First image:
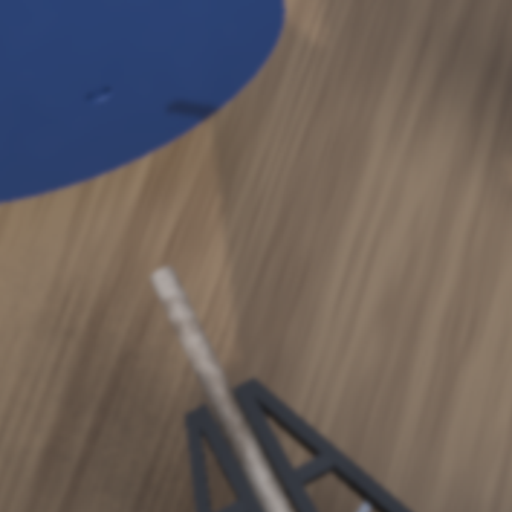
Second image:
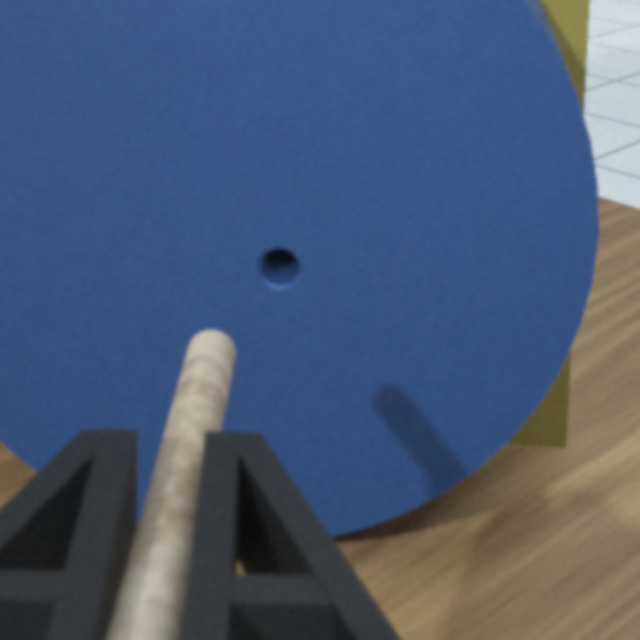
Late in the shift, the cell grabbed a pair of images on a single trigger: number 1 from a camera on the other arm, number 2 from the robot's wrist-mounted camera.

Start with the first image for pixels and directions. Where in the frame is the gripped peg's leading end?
(161, 273)

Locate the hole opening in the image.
(99, 95)

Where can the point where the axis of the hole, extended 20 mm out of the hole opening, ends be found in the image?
(136, 191)

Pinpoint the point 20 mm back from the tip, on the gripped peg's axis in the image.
(213, 380)

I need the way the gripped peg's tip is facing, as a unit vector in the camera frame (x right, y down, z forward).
[-0.44, -0.81, 0.38]

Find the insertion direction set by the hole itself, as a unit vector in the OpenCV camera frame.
[-0.37, -0.87, 0.34]

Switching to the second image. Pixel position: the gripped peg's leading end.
(211, 353)

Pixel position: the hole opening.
(279, 268)

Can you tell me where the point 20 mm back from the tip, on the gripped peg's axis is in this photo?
(184, 469)

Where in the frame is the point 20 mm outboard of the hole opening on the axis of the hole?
(255, 348)

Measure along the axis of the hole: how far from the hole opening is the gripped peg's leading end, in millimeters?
38 mm

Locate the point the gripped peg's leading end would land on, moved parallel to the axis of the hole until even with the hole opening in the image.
(268, 197)

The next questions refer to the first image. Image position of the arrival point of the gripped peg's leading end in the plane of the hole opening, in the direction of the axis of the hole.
(85, 76)

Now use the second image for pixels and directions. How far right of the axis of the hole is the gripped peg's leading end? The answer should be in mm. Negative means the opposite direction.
-4

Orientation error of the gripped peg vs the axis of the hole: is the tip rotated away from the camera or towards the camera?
Away

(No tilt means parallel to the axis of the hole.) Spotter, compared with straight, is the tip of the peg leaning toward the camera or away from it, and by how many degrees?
Away from the camera, 5°

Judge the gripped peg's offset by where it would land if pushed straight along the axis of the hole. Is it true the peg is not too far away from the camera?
Yes

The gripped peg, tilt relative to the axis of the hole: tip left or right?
Left

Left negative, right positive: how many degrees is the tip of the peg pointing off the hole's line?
-3°

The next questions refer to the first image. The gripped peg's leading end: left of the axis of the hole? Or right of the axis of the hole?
Left
